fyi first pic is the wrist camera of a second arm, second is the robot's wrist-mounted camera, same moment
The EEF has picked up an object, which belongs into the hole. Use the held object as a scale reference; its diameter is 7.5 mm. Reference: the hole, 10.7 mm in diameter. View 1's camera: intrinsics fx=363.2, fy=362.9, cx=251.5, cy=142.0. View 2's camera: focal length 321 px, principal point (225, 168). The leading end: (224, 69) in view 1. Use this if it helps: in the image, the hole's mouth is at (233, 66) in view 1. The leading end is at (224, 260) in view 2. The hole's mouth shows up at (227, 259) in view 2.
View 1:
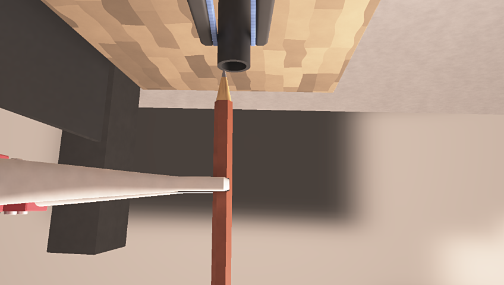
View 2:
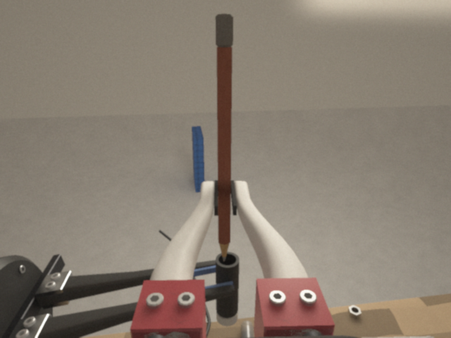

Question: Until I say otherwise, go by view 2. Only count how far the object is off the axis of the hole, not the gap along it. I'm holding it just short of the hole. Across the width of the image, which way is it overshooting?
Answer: To the left.
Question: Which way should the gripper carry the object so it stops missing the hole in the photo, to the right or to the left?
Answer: It should carry it to the right.
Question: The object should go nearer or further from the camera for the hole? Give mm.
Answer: Further, 4 mm.
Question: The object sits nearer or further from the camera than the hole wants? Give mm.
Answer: Nearer, 4 mm.
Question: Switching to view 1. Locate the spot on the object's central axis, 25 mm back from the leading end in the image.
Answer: (223, 128)
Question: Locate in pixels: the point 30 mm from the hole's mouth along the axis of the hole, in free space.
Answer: (233, 135)
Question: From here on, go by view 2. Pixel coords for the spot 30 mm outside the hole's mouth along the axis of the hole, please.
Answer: (227, 215)
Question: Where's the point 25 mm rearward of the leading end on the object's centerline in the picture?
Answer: (224, 224)
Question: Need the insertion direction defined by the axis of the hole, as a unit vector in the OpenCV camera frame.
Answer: [0.00, 0.92, 0.40]
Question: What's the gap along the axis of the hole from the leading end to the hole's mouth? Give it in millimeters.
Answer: 2 mm
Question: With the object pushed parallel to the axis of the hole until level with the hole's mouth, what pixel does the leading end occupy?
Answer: (224, 264)
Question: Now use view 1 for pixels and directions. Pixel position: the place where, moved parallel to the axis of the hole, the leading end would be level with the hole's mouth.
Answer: (224, 64)
